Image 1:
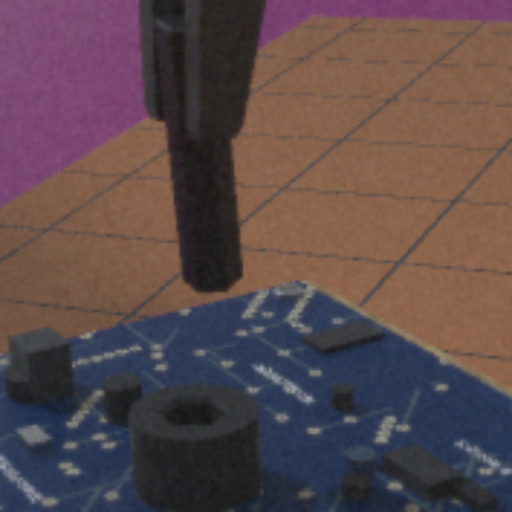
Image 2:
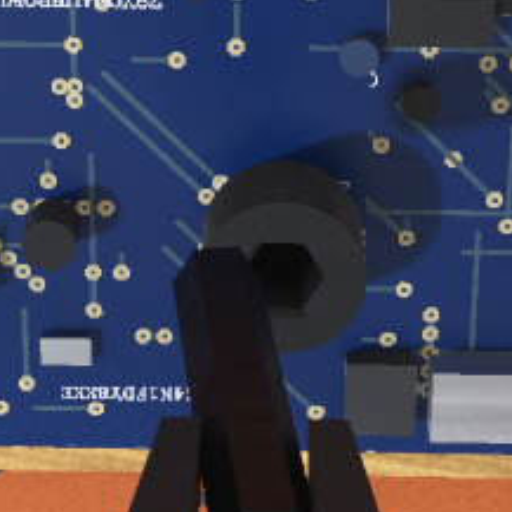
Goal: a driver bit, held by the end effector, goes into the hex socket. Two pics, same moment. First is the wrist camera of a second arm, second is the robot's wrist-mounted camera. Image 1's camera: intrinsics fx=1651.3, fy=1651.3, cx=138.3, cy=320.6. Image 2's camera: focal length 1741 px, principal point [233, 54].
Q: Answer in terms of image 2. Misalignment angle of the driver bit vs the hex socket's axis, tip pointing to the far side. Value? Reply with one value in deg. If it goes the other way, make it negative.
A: -6
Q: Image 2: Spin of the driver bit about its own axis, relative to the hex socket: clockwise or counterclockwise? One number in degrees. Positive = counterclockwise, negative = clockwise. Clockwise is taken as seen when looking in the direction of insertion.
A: 0
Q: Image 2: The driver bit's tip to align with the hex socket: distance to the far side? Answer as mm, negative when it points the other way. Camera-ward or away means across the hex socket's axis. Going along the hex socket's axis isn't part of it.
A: 7
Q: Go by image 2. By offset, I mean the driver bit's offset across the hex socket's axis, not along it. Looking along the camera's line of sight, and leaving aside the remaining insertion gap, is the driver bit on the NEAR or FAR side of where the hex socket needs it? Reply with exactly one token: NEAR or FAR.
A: NEAR
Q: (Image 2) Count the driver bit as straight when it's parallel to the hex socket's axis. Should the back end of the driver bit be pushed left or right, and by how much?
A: Left, 8°
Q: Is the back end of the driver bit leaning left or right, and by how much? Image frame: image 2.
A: Right, 8°
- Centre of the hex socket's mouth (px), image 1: [193, 410]
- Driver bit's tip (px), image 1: [213, 281]
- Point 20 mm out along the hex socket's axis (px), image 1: [183, 256]
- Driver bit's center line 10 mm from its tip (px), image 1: [206, 209]
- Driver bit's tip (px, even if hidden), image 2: [215, 277]
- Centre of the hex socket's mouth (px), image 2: [282, 279]
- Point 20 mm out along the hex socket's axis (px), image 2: [284, 386]
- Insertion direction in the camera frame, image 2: [0.02, -0.33, 0.94]
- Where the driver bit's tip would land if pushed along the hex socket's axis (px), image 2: [219, 212]
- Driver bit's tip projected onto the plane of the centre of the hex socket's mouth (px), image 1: [219, 380]
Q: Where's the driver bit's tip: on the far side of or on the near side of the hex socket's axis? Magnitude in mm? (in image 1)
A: 8 mm to the far side
